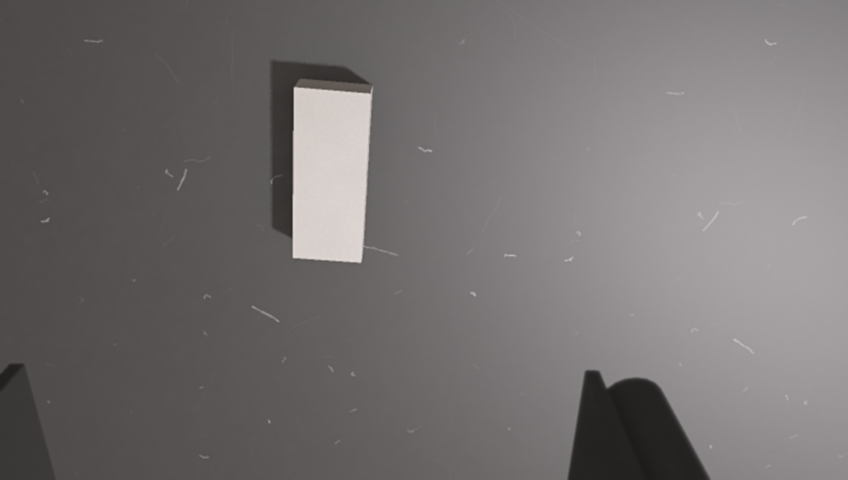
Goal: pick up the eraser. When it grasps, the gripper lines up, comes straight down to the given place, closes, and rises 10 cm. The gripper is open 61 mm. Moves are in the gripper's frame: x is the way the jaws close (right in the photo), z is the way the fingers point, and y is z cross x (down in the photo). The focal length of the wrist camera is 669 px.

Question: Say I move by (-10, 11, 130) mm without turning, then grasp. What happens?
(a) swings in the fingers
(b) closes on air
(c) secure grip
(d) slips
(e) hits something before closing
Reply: c

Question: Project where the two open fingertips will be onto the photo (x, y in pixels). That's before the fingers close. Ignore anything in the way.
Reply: (232, 164) and (438, 168)

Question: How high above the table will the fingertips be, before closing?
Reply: 7 mm

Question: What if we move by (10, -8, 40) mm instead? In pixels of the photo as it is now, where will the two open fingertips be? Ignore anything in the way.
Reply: (216, 234) and (585, 240)

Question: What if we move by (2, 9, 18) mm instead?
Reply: (133, 404) and (551, 408)

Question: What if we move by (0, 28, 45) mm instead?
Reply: (190, 390) and (503, 393)

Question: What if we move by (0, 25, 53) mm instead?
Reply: (199, 353) and (500, 356)
